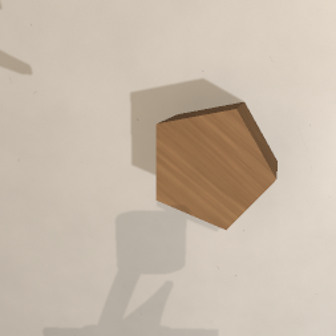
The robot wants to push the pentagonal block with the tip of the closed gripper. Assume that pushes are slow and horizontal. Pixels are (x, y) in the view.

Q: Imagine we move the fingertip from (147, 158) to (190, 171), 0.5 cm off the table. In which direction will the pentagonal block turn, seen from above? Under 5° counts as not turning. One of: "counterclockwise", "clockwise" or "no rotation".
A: counterclockwise

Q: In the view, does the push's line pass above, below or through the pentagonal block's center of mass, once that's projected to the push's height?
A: Below it

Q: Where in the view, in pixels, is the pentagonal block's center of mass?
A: (216, 161)

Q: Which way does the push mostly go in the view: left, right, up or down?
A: right
